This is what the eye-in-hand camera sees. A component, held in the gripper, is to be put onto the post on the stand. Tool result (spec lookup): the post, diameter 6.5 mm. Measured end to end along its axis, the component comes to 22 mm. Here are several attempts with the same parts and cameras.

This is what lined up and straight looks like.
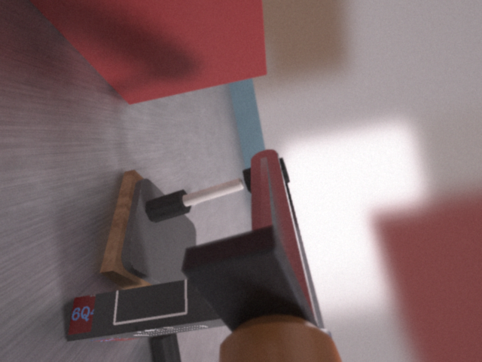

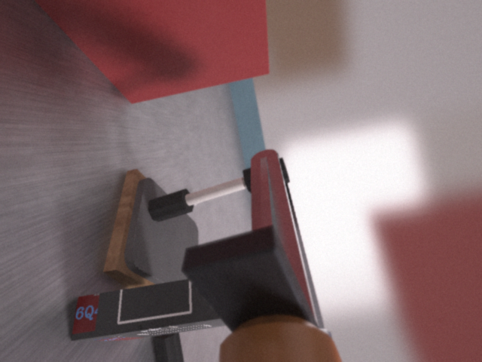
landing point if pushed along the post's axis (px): (245, 182)

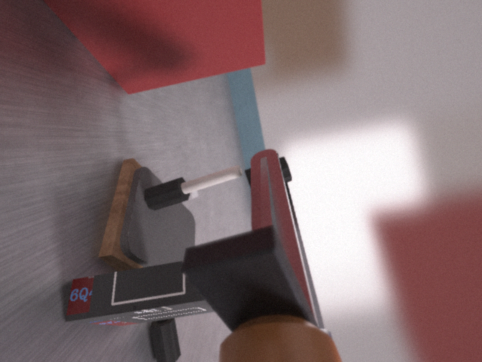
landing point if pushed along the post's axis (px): (243, 183)

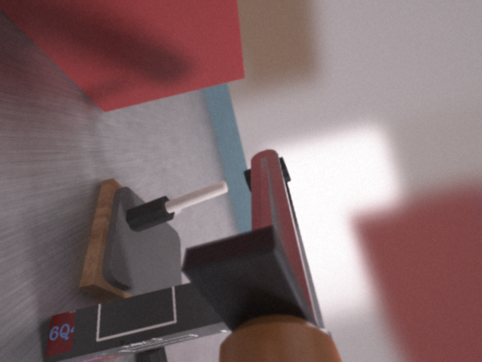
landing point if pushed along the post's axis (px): (228, 189)

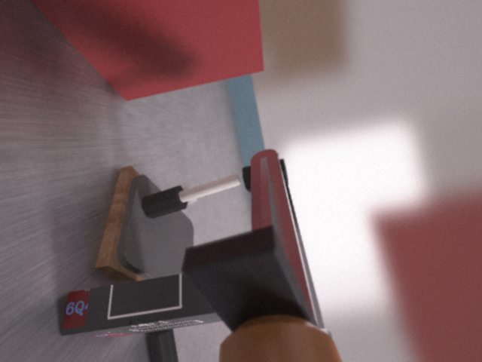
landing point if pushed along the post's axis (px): (240, 181)

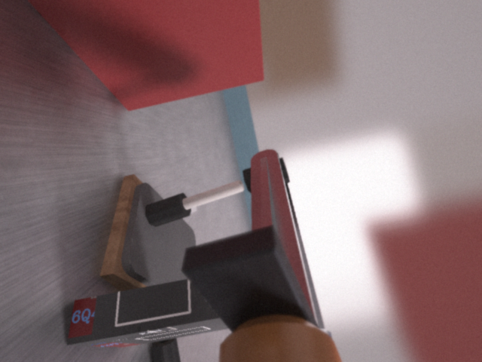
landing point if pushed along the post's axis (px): (241, 183)

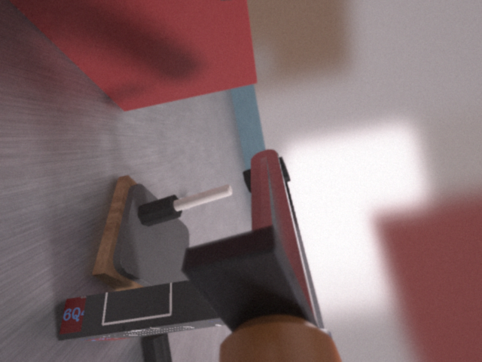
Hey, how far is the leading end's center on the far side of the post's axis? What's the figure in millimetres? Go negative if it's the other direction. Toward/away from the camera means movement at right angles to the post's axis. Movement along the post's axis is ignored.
-3.9
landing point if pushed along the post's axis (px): (228, 188)

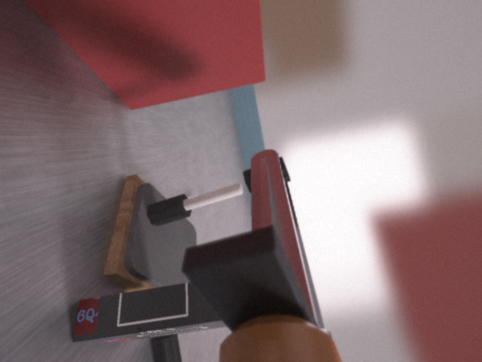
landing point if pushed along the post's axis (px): (239, 185)
